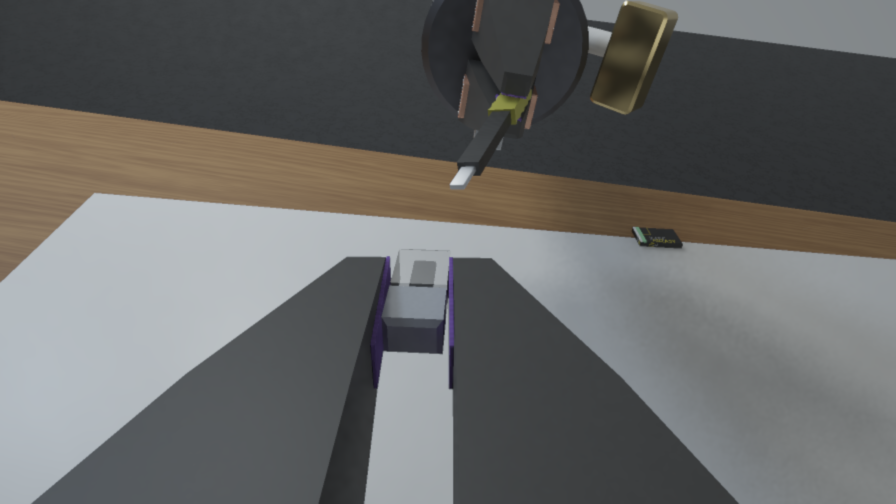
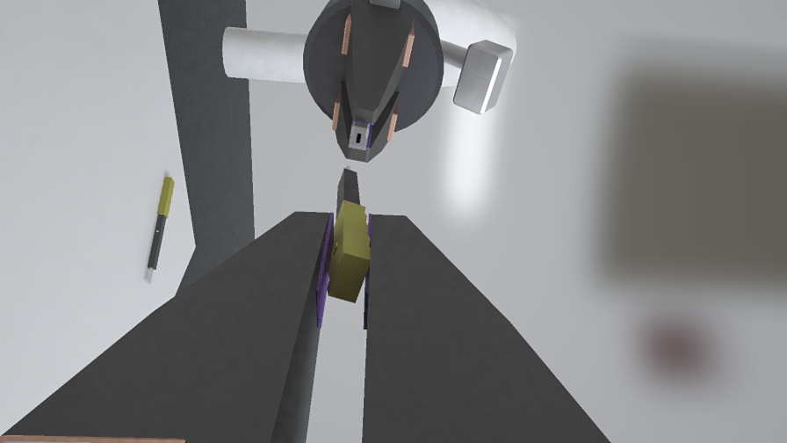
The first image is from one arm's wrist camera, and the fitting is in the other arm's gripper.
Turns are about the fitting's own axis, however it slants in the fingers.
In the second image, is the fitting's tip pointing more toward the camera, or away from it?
away

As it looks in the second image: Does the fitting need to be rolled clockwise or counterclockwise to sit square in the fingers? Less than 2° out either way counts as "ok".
counterclockwise

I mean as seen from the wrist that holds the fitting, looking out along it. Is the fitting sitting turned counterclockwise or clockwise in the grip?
clockwise

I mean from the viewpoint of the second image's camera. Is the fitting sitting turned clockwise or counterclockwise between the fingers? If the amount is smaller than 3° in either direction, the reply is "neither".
clockwise

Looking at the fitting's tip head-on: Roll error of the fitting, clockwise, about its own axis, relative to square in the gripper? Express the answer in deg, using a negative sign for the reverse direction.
-17.2
